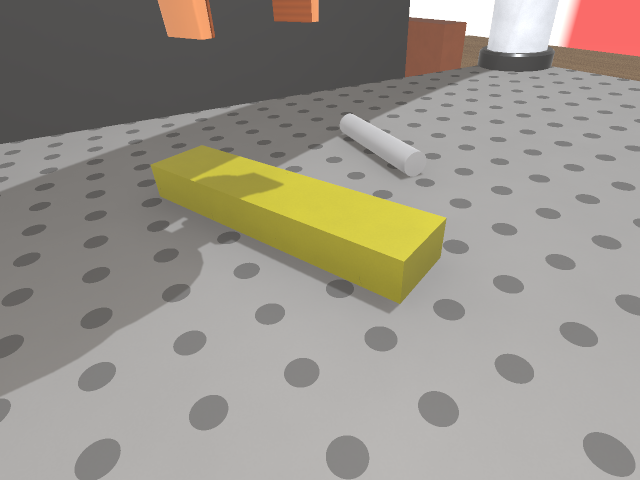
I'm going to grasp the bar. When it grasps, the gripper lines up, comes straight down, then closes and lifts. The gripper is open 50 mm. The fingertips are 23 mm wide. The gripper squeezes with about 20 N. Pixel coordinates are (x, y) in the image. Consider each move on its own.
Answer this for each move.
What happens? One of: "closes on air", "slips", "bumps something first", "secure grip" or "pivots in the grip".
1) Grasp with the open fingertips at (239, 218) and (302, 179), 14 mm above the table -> secure grip
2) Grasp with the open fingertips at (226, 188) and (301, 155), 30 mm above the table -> closes on air
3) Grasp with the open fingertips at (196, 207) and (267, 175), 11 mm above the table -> secure grip
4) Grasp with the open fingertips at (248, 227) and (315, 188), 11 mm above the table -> secure grip
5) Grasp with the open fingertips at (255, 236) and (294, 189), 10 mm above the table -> bumps something first
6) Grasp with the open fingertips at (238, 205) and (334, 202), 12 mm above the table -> bumps something first
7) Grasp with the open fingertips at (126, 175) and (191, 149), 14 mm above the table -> closes on air
